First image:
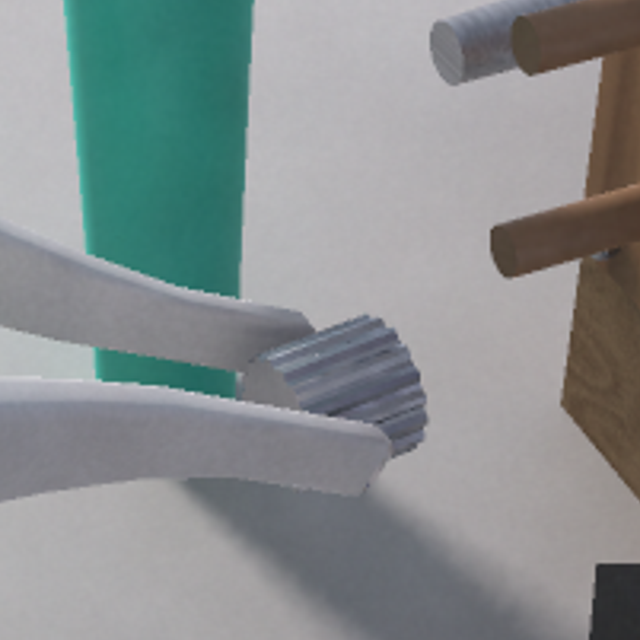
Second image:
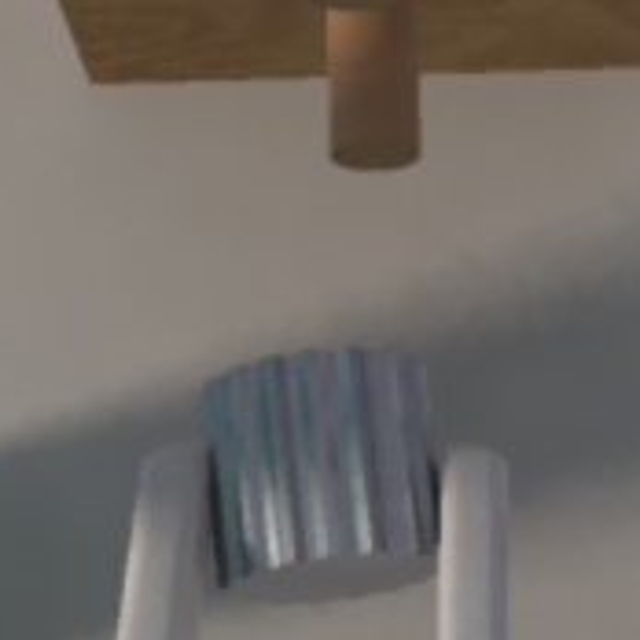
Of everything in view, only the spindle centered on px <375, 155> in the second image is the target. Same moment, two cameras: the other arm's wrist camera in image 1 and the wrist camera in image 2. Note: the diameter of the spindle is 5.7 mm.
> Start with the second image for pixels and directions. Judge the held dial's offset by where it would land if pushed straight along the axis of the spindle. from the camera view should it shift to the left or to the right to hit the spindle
to the right

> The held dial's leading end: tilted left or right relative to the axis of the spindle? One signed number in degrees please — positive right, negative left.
-6

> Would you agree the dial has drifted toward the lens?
No

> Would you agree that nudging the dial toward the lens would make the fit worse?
No
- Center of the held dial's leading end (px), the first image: (388, 382)
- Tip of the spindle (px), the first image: (503, 251)
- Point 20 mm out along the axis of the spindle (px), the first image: (325, 303)
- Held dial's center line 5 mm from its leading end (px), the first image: (349, 397)
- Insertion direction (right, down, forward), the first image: [0.93, -0.29, 0.22]
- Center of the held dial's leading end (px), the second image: (311, 381)
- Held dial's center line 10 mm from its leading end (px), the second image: (328, 523)
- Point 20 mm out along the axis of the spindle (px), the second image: (381, 467)
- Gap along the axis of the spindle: 9.2 mm
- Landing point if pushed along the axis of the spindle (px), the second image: (310, 254)
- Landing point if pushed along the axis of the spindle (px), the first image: (464, 359)

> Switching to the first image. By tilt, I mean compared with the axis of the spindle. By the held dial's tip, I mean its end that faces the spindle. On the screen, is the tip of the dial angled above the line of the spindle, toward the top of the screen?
Yes

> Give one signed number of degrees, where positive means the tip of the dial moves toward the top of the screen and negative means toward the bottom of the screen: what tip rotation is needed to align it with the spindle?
-4
